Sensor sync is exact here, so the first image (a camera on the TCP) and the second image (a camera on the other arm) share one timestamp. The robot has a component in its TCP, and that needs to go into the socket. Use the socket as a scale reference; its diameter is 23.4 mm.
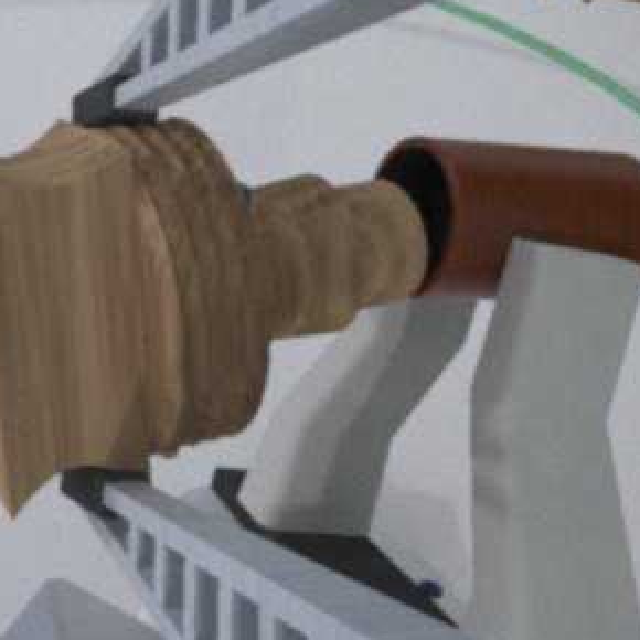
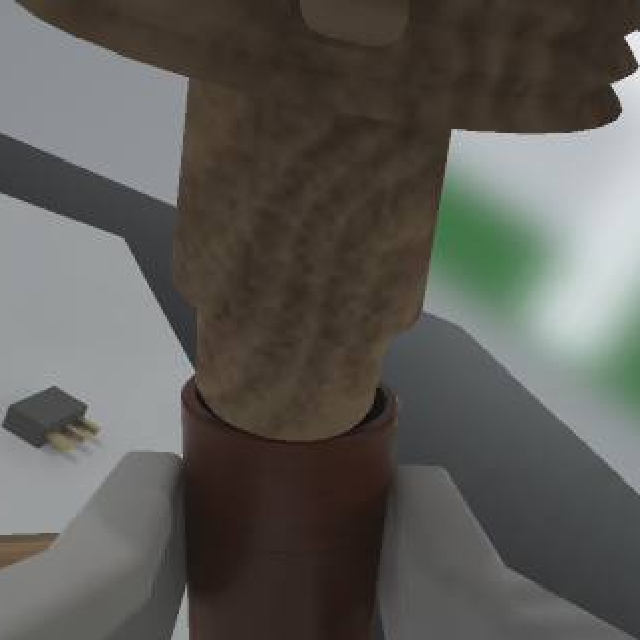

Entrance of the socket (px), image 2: [292, 392]
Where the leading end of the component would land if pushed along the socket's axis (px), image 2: [285, 405]
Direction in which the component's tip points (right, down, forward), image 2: [-0.18, 0.74, 0.64]
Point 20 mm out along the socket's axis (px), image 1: [298, 210]
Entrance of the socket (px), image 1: [407, 216]
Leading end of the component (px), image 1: [389, 239]
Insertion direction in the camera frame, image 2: [-0.10, 0.86, 0.50]

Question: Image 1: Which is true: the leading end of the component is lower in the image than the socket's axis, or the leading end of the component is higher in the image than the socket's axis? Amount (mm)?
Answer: 3.9 mm lower

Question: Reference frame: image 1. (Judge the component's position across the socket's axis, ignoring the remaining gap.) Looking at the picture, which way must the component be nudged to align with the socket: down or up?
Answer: Up
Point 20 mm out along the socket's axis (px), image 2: [300, 221]
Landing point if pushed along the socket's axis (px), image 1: [400, 240]
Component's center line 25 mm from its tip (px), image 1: [254, 265]
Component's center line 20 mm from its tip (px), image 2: [308, 219]
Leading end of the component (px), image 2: [286, 388]

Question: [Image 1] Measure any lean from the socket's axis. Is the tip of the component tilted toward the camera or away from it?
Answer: away

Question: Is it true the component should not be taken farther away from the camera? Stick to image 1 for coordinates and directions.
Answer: Yes

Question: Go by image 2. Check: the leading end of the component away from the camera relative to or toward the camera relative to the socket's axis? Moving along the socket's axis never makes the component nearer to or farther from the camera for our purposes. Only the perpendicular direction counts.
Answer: Toward

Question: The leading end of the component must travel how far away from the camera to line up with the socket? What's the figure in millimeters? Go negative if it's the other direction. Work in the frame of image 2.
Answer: 4.2
